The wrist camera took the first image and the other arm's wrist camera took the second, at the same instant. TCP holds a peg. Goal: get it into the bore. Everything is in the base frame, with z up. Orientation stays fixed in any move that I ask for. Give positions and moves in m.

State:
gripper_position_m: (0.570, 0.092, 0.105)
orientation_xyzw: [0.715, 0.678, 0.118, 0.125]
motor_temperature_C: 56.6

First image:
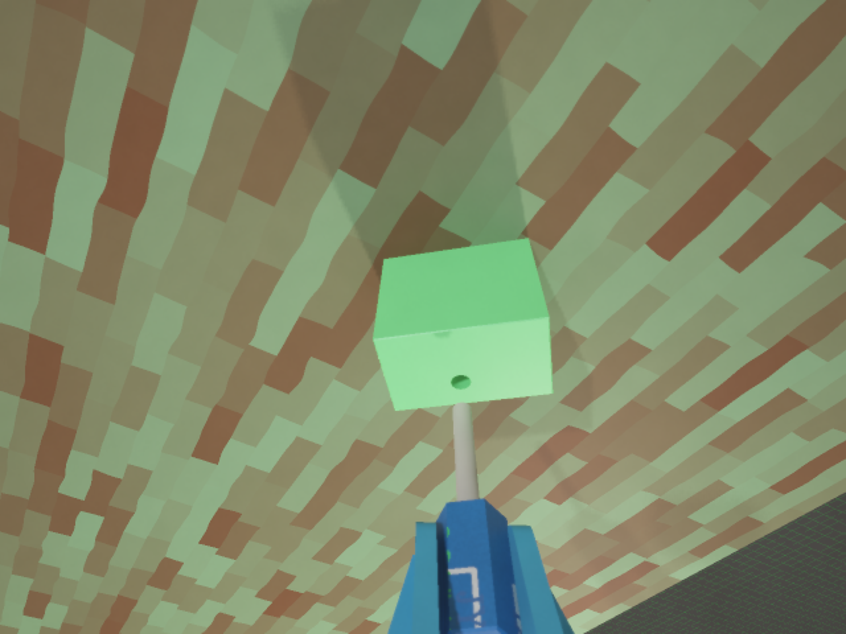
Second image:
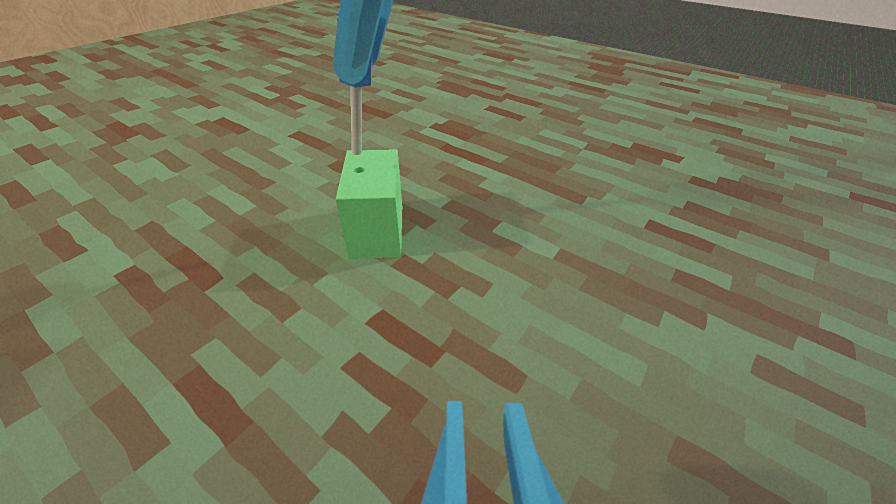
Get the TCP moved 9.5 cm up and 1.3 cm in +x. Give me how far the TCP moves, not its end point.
(0.013, 0.000, 0.095)
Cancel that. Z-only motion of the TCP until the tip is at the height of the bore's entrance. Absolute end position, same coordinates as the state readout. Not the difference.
(0.570, 0.092, 0.093)
